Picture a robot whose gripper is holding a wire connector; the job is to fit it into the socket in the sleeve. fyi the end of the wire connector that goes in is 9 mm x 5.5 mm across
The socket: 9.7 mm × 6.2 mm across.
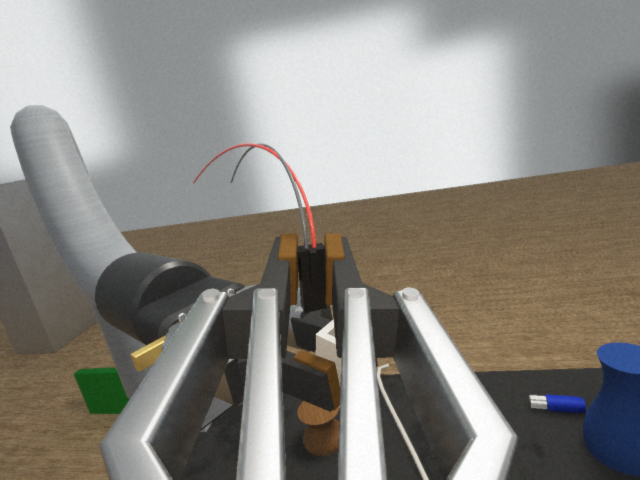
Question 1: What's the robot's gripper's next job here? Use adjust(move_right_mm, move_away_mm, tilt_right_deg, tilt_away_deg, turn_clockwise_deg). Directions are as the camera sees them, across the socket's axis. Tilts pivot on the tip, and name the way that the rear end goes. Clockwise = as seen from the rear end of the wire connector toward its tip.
adjust(10.8, 1.6, 3, -3, -38)

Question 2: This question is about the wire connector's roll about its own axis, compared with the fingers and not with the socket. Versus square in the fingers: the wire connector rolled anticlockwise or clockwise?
Anticlockwise

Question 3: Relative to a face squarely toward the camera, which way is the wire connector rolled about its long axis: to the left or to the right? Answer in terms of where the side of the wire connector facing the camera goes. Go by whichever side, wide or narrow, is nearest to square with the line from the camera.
Right
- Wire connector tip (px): (313, 307)
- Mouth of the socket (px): (339, 330)
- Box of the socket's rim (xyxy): [326, 321, 352, 339]
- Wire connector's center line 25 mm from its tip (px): (310, 249)

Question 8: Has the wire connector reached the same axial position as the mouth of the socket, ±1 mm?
No
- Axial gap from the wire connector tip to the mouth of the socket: 12.0 mm
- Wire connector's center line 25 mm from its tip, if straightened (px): (313, 251)
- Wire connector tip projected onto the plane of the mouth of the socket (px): (313, 332)
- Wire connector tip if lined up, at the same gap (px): (340, 306)
